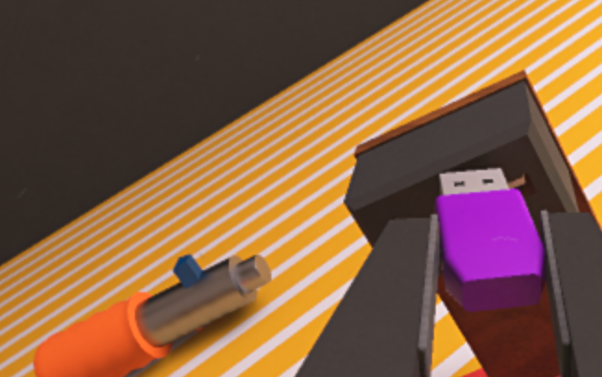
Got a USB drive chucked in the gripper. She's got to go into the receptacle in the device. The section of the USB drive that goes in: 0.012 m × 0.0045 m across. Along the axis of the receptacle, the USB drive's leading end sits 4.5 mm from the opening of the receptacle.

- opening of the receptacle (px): (504, 195)
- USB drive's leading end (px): (470, 181)
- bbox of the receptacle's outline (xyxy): [470, 172, 537, 216]
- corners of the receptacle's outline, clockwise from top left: (470, 197), (527, 172), (537, 192), (481, 216)
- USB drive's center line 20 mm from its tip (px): (484, 229)
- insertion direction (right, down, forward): [-0.01, -0.38, 0.93]
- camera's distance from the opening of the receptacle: 15.3 cm
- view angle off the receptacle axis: 29°
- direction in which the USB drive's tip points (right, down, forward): [-0.12, -0.31, 0.94]
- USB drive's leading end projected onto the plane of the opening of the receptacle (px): (470, 170)
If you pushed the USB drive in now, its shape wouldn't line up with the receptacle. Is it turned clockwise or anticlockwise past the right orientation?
It's turned clockwise past it.
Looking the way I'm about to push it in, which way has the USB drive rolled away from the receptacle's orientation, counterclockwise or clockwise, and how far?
Clockwise, 24°.
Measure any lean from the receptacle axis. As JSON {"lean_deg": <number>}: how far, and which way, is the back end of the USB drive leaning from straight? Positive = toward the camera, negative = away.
{"lean_deg": 4}
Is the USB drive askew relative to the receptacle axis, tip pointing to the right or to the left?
left
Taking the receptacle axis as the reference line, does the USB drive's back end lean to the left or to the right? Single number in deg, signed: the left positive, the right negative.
-7
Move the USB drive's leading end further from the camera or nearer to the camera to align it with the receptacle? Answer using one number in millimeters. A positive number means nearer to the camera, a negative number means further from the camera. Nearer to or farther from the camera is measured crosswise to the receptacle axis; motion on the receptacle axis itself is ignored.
-6
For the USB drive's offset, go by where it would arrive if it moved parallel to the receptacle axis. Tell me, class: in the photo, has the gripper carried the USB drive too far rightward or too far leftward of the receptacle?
It has carried it too far leftward.
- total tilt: 8°
